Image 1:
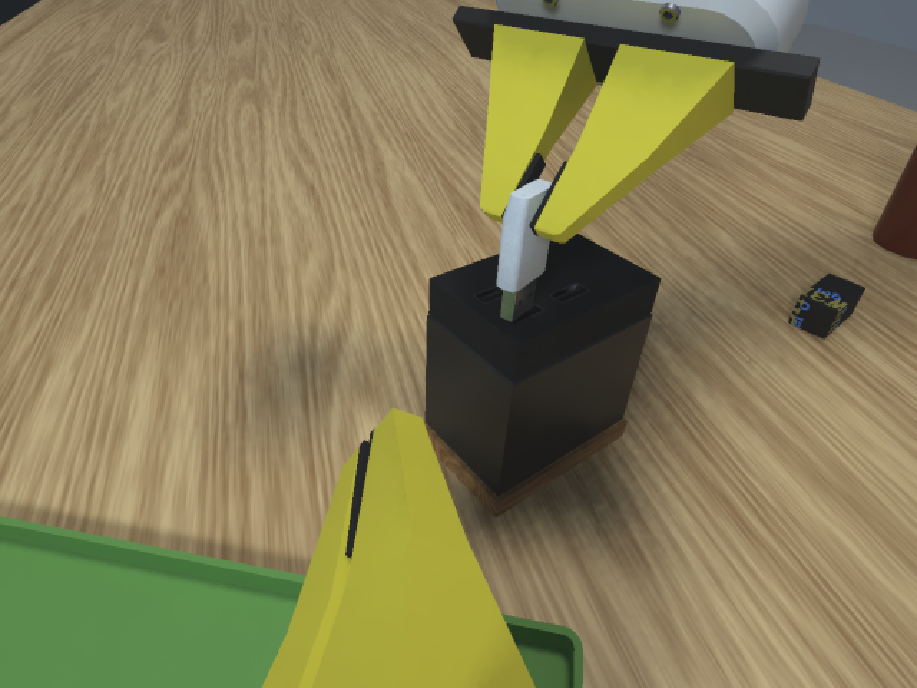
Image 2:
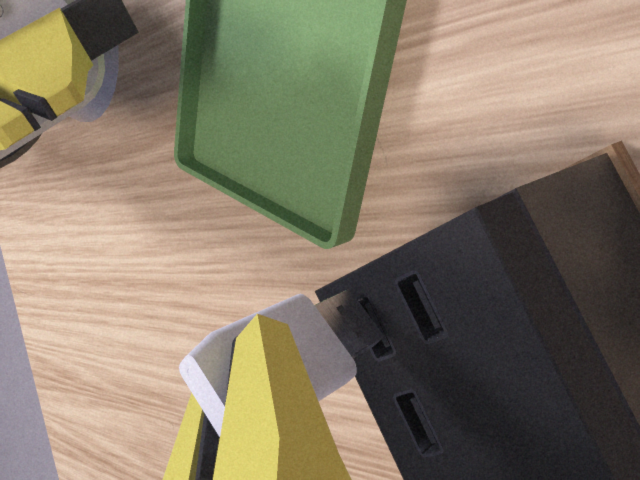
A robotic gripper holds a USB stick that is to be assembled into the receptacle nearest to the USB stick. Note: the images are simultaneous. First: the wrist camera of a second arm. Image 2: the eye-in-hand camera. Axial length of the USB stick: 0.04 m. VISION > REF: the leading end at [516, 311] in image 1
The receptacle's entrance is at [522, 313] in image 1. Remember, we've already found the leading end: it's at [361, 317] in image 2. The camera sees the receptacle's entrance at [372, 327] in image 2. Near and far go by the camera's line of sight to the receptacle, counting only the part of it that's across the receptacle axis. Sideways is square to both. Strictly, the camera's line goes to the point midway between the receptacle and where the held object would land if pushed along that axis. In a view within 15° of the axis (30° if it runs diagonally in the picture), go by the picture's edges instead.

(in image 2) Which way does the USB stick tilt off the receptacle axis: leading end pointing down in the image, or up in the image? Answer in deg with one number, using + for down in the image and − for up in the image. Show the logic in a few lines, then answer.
Leading end at [361, 317]
30 mm back along its center line: [254, 374]
If it were straight, that would be at [253, 373]
The difference has a component of 1.6 px down in the image
At about 6.0 px/mm, that's 1.6 / 6.0 = 0.3 mm
Its tail end leans asin(0.3 / 30) = 1° that way, so its leading end points up in the image
Answer: -1
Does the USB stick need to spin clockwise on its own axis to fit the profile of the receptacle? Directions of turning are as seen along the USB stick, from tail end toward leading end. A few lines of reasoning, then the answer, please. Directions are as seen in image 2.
Across its leading end, its midline runs from [343, 294] to [378, 341]
Matched to the receptacle, that would run from [348, 290] to [374, 344]
So it's rolled about 15° counterclockwise
Answer: yes
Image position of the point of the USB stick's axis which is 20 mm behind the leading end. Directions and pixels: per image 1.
[524, 254]
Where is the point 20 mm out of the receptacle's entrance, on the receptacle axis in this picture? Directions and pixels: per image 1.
[530, 256]
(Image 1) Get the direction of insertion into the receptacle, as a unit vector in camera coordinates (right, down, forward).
[-0.04, 0.80, 0.59]
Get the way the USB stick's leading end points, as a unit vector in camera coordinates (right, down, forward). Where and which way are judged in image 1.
[-0.05, 0.81, 0.59]
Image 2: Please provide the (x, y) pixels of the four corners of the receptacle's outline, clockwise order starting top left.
[350, 303], [367, 295], [394, 352], [376, 359]
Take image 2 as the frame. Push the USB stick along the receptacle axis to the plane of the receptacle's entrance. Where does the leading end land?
[365, 315]
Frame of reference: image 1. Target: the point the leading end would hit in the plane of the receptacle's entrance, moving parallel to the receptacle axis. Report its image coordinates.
[516, 316]
